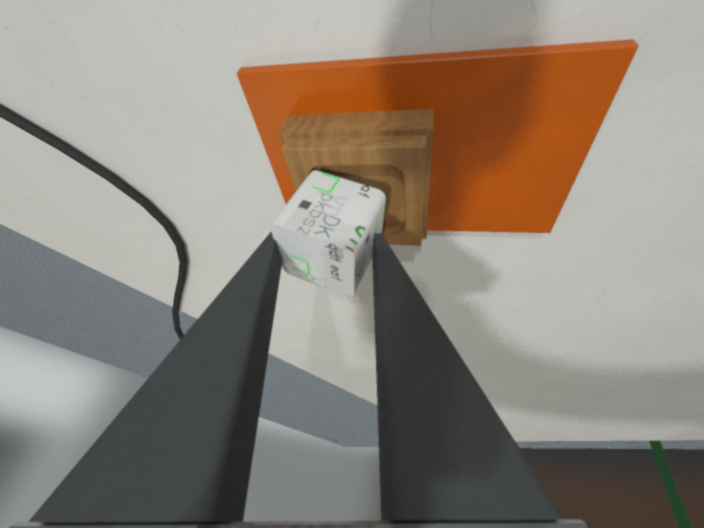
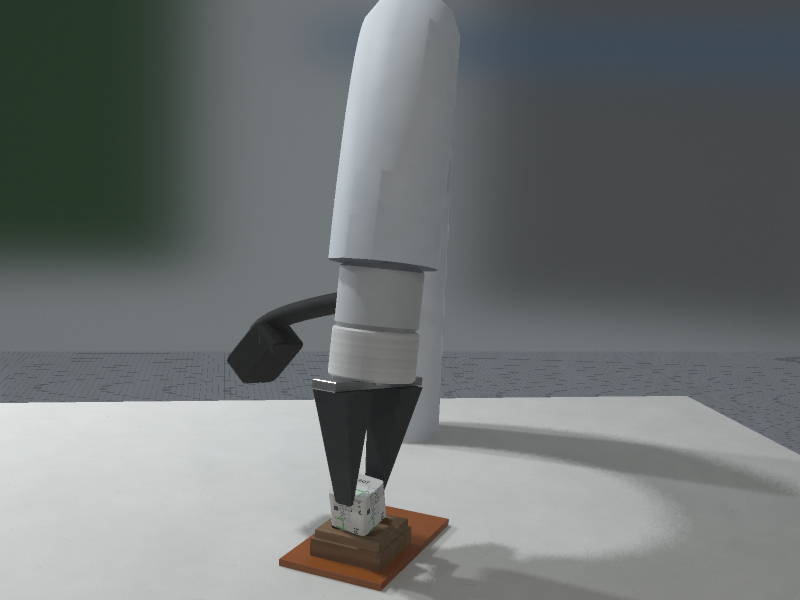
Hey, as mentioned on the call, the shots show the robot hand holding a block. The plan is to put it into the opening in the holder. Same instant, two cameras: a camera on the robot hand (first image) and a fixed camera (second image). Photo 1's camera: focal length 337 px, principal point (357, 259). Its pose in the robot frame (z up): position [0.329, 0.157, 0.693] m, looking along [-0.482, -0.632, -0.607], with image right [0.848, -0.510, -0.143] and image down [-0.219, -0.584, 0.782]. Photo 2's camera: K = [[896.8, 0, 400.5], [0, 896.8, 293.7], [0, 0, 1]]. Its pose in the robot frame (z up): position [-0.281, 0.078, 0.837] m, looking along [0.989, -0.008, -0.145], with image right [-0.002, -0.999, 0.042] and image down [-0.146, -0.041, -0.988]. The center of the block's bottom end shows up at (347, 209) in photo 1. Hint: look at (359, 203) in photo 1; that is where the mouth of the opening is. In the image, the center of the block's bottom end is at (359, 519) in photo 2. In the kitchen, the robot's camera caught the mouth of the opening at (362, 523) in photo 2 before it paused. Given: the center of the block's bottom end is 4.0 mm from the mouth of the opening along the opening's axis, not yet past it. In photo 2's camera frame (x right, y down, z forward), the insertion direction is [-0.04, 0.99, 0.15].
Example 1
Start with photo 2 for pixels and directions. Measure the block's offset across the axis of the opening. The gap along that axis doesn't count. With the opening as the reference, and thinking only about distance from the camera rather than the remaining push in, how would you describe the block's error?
Closer to the camera than the target
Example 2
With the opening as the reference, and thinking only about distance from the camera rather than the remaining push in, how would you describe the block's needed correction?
Further from the camera
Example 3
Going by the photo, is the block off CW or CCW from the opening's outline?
It's off 8.5° CW.
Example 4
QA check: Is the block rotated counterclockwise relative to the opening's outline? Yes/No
No
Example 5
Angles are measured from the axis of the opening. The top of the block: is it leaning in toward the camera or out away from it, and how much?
In toward the camera, 13.5 degrees
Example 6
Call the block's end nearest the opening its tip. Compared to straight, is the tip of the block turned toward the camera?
No
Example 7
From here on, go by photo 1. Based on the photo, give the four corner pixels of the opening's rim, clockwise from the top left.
(304, 165), (404, 164), (405, 235), (323, 233)
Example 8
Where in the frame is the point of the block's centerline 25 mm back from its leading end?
(314, 262)
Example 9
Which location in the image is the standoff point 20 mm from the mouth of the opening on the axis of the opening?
(350, 245)
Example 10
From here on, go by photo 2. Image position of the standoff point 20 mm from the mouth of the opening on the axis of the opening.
(363, 494)
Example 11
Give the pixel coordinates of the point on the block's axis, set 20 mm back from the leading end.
(356, 493)
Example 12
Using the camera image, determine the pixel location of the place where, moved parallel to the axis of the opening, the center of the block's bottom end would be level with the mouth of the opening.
(359, 525)
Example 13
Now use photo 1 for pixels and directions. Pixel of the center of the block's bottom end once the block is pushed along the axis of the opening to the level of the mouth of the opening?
(349, 201)
